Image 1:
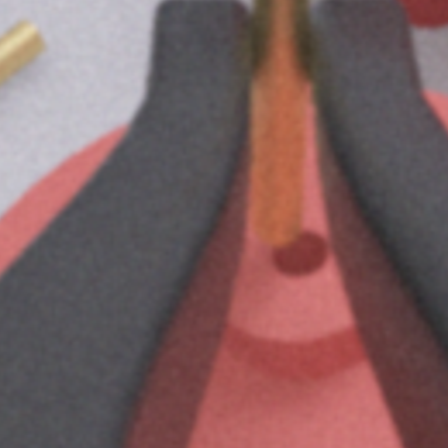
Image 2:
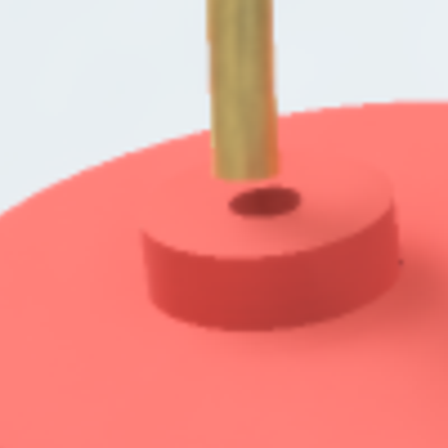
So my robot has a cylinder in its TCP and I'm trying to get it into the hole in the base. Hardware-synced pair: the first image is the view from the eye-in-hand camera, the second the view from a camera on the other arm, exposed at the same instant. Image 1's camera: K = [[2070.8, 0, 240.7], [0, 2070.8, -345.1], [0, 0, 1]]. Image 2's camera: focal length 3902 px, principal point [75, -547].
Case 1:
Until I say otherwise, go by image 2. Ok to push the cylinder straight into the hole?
No. Tilt the cylinder's top 4 deg left and 9 deg to the near side, pivoting on its tip. Move the cylinder 1.0 mm right and 1.4 mm to the far side. Then slide it straight in.
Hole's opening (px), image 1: [299, 253]
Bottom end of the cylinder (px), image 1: [277, 222]
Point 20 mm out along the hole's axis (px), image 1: [262, 81]
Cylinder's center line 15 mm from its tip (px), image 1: [279, 104]
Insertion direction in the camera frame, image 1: [0.15, 0.80, 0.58]
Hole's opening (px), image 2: [265, 202]
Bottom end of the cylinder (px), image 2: [246, 173]
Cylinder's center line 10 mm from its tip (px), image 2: [239, 16]
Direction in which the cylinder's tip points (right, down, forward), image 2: [0.04, 1.00, 0.06]
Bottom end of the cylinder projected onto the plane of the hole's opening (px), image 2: [250, 213]
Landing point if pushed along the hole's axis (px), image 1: [281, 244]
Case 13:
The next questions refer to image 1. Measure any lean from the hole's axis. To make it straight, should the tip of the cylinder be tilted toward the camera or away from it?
The tip should be tilted 6° toward the camera.
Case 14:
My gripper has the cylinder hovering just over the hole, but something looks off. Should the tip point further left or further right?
Further right.
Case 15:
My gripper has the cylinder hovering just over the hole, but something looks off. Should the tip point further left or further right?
Further right.
